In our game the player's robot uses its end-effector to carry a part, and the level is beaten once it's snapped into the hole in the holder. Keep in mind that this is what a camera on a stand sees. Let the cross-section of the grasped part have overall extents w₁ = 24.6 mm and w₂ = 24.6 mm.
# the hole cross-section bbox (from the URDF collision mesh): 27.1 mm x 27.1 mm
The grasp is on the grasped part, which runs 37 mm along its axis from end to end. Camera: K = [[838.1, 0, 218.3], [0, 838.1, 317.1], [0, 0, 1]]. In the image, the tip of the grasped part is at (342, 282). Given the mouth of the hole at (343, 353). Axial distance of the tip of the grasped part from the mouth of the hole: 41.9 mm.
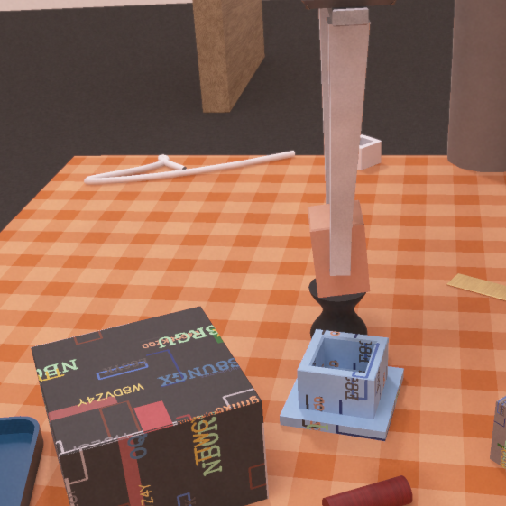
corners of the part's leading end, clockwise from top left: (317, 272), (363, 266), (368, 291), (319, 297)
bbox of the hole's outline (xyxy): [311, 336, 375, 371]
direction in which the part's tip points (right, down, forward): [0.17, 0.82, 0.55]
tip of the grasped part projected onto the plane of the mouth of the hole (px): (342, 353)
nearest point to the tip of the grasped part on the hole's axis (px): (343, 282)
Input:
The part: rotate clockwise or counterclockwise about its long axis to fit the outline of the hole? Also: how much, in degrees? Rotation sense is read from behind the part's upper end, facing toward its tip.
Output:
clockwise, 17°
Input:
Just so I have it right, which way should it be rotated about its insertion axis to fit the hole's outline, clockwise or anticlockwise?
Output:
Clockwise
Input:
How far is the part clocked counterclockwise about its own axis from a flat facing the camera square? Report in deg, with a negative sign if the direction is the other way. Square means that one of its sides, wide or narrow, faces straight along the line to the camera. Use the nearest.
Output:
+1
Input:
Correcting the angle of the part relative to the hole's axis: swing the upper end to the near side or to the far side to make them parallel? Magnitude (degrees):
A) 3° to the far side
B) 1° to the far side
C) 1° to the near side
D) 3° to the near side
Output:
A
